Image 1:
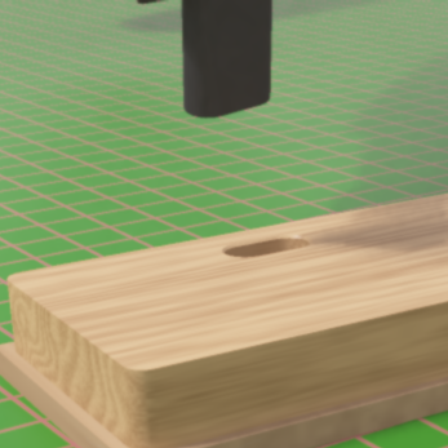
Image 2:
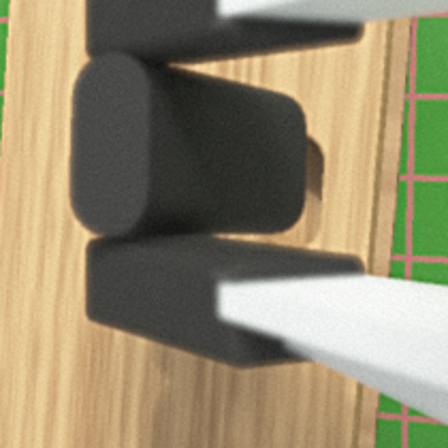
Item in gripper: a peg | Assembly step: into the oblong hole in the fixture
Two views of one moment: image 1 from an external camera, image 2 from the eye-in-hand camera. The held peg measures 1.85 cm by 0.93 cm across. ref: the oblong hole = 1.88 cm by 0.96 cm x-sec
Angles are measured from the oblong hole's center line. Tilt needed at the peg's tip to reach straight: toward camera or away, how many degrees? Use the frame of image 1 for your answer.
Toward, 15°

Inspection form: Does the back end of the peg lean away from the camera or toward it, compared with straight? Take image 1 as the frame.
The back end leans 15° toward the camera.

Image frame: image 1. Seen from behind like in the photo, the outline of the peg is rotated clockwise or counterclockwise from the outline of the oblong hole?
counterclockwise

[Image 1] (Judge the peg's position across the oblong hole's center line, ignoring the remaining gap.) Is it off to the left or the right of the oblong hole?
left

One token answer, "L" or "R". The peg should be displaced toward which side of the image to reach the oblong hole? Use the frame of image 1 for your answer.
R

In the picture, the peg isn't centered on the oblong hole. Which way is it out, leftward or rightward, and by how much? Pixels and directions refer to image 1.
Leftward, 6.6 mm

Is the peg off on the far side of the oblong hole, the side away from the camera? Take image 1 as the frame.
No

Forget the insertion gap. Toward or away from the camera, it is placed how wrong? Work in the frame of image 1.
Too much toward the camera

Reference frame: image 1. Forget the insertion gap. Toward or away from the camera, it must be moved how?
Away from the camera

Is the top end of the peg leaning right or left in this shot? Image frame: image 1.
Right.

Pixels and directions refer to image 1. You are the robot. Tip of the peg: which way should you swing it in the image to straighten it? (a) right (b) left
a

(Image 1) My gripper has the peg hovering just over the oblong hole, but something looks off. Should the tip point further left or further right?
Further right.
